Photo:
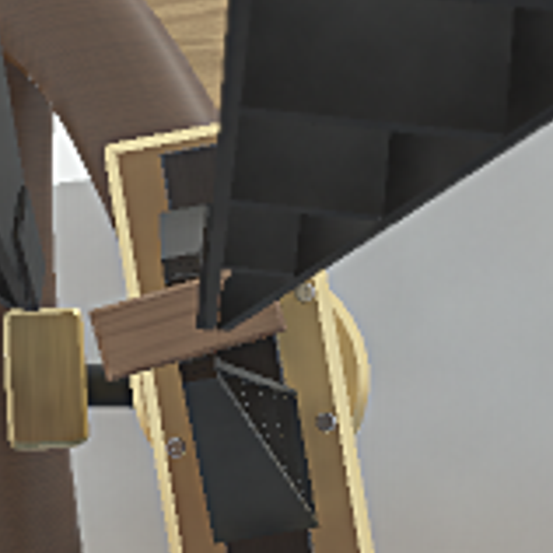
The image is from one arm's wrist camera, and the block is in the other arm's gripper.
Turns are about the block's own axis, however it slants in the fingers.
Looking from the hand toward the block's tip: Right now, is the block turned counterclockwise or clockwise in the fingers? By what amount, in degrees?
clockwise, 6.3 degrees
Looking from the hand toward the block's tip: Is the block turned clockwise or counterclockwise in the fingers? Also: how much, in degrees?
clockwise, 6.3 degrees
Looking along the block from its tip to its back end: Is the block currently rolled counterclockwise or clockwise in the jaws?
counterclockwise
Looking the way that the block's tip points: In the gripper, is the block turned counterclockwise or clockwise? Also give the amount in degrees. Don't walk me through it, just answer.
clockwise, 6.3 degrees
